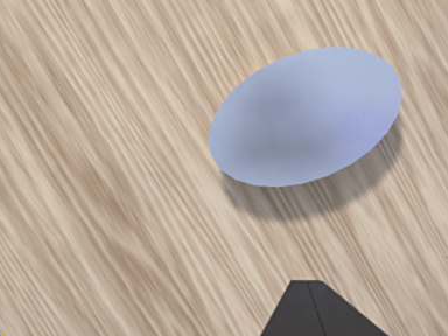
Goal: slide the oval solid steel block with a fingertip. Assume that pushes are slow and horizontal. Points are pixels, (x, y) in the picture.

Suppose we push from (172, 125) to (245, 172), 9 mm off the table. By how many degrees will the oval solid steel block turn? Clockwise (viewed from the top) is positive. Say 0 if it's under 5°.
-21
